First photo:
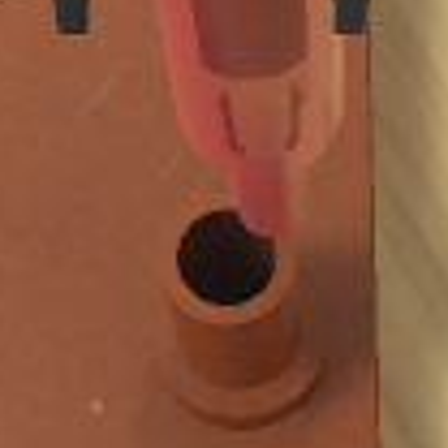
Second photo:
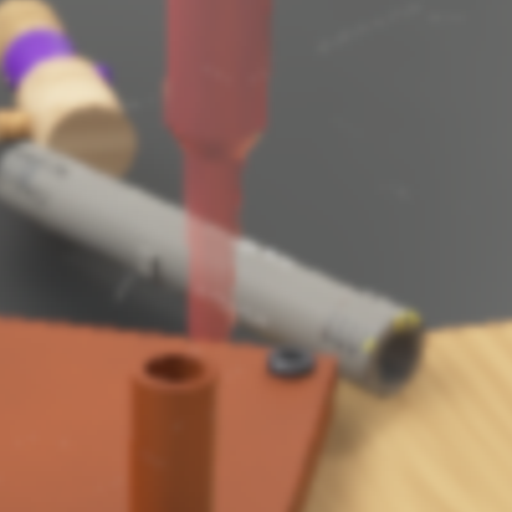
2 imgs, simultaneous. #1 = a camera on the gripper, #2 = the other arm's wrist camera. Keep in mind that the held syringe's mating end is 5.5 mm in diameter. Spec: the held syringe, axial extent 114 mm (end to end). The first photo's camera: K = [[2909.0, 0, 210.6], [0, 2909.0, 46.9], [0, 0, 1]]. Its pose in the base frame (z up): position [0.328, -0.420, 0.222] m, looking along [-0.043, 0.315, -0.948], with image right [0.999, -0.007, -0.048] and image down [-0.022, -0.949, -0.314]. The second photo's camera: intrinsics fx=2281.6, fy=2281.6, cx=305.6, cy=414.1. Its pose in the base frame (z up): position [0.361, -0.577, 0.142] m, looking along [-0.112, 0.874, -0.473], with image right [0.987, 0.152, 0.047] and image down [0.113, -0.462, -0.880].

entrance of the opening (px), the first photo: [226, 257]
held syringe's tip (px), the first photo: [271, 205]
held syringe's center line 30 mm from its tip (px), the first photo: [255, 64]
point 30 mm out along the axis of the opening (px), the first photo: [204, 127]
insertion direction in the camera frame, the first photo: [0.05, 0.31, 0.95]
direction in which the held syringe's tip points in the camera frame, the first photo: [0.05, 0.31, 0.95]
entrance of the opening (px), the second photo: [174, 368]
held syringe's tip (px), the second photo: [209, 334]
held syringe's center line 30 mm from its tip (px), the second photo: [218, 57]
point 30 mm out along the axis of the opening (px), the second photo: [180, 92]
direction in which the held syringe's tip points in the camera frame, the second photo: [-0.05, 0.88, 0.47]
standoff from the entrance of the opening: 2.9 mm
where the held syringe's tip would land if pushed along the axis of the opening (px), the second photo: [209, 360]
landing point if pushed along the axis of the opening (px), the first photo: [272, 217]
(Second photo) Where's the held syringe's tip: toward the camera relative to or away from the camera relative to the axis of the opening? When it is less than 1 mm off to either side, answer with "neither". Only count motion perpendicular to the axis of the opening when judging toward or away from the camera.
away
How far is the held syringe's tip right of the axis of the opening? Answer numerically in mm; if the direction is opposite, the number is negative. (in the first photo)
3.0
